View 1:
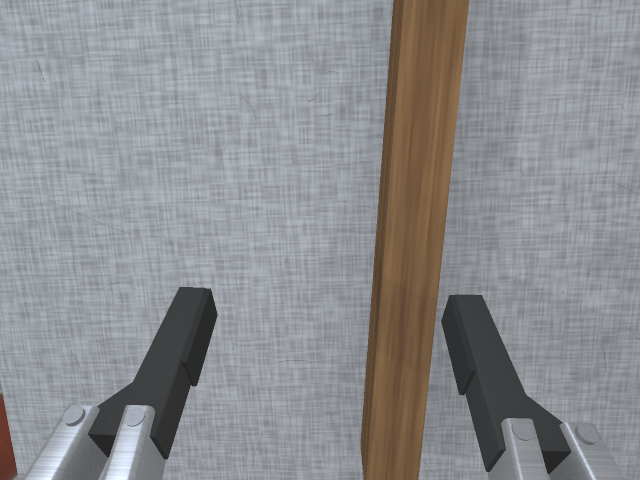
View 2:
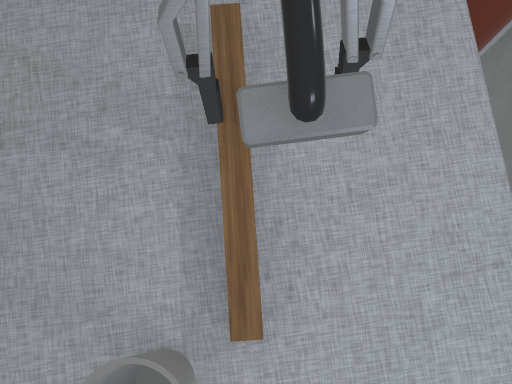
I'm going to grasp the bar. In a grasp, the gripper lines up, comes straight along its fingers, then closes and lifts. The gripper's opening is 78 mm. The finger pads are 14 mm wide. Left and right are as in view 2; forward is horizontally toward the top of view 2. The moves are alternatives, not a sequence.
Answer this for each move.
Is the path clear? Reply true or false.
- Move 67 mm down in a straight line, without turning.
false
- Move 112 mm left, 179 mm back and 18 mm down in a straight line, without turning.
false
